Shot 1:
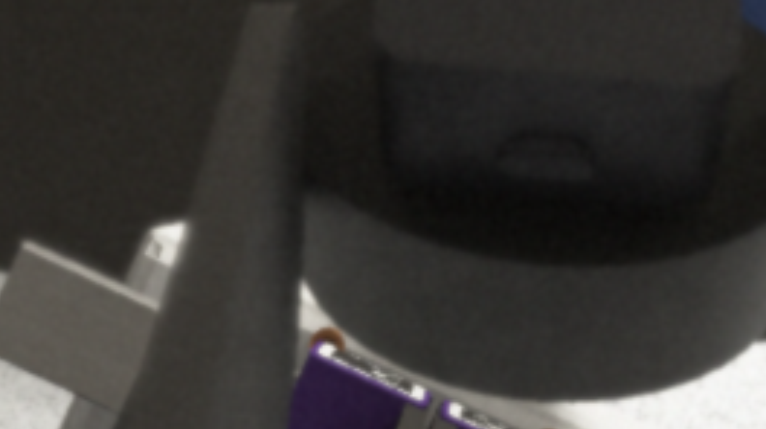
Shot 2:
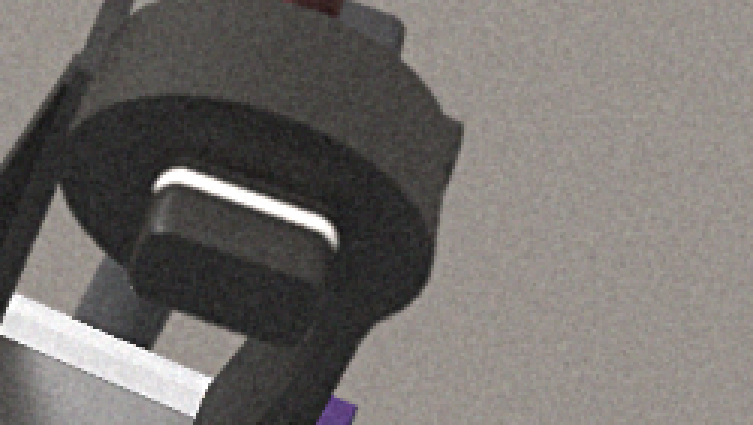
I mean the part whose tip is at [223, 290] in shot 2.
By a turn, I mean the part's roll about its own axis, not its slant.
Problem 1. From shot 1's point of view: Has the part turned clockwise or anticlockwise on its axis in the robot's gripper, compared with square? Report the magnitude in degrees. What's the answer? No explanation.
clockwise, 5°
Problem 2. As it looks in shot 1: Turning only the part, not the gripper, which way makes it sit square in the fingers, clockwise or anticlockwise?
anticlockwise
